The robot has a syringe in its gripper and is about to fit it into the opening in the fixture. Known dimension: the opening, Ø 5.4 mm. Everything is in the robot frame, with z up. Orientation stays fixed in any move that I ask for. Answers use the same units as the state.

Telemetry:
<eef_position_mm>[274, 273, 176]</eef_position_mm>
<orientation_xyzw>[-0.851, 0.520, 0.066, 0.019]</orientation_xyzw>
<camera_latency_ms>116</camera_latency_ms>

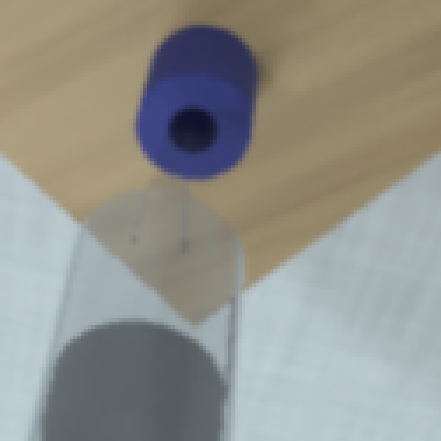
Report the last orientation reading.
[-0.851, 0.520, 0.066, 0.019]
